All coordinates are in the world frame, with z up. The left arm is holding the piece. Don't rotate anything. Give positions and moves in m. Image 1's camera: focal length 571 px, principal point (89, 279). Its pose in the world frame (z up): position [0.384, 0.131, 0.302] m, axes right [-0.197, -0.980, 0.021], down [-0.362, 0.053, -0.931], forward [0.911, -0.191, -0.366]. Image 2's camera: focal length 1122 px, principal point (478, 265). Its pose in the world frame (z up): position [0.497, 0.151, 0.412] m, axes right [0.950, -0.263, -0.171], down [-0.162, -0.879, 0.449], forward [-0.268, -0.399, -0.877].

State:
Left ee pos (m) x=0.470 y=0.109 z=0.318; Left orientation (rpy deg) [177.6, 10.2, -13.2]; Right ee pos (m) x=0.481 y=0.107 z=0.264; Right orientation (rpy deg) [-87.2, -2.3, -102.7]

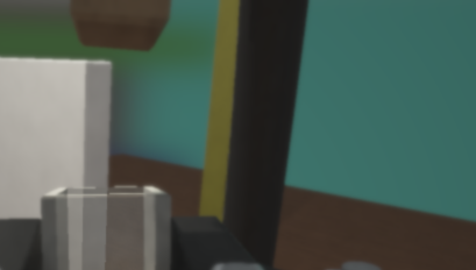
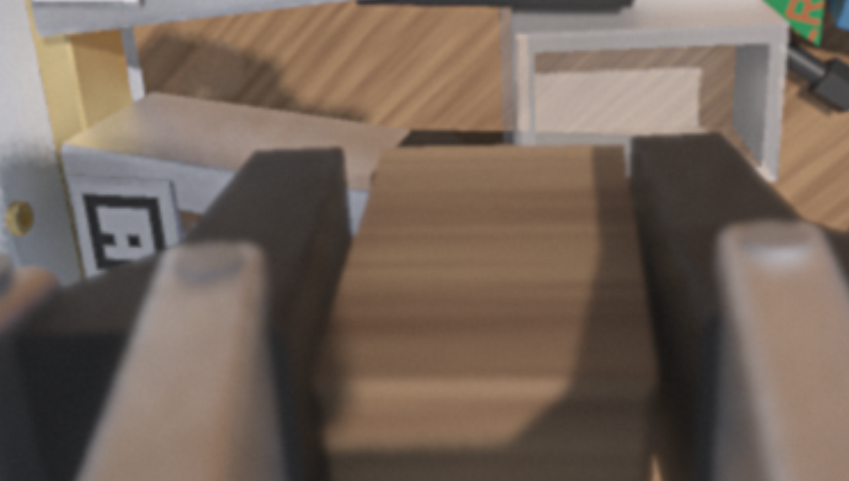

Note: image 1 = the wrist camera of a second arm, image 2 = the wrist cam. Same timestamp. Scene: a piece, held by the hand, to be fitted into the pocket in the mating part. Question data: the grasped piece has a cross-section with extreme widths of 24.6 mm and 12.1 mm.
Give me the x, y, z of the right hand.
x=0.481 y=0.107 z=0.264
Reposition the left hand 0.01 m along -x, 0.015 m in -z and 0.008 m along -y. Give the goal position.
x=0.460 y=0.101 z=0.303
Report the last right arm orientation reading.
[-87.2, -2.3, -102.7]
